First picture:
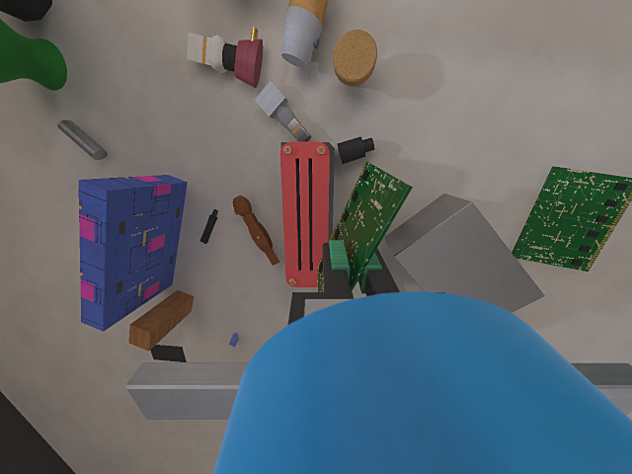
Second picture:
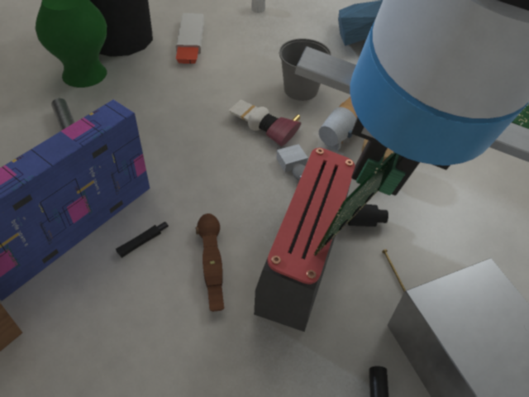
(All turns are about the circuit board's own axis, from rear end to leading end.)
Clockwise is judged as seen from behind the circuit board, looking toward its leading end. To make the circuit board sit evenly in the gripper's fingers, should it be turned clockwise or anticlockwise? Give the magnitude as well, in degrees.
21.7° anticlockwise
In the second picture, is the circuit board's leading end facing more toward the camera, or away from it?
Away
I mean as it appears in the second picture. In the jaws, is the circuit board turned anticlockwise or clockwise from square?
Clockwise
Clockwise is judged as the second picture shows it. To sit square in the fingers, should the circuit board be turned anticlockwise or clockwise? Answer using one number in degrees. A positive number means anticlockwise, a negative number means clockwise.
21.7
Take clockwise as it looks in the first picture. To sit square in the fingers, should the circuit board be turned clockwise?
No
